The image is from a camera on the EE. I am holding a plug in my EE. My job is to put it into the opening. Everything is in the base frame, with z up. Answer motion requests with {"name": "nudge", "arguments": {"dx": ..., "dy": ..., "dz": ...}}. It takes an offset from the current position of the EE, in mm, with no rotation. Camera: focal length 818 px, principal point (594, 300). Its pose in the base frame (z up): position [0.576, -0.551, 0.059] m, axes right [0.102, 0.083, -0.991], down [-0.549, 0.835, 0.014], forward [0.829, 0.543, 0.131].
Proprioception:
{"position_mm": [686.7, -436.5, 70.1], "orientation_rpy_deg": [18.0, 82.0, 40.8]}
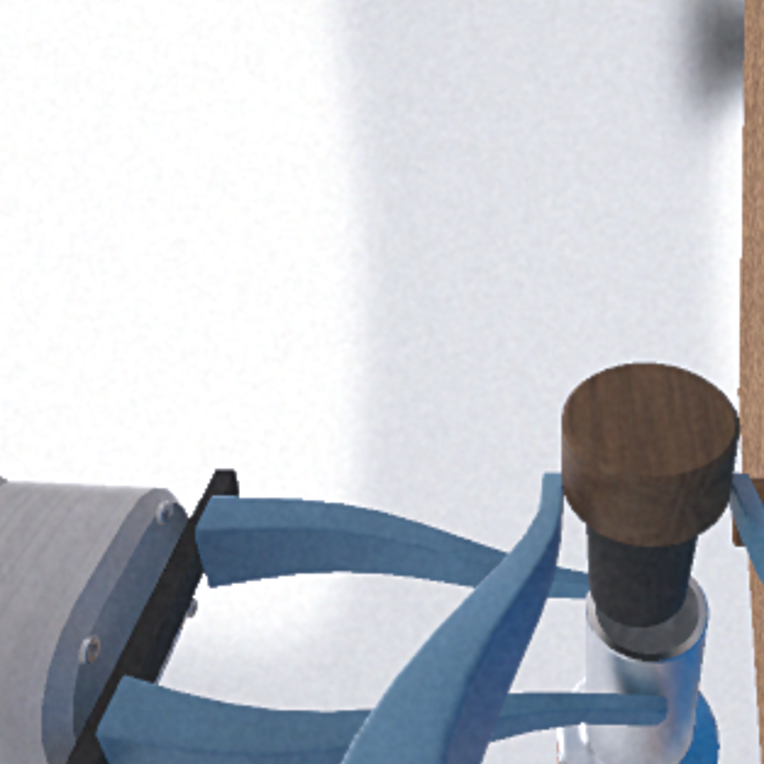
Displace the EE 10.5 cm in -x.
{"name": "nudge", "arguments": {"dx": -105.0, "dy": 0.0, "dz": 0.0}}
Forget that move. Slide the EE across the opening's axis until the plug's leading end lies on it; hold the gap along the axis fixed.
{"name": "nudge", "arguments": {"dx": 4.8, "dy": 0.2, "dz": -2.3}}
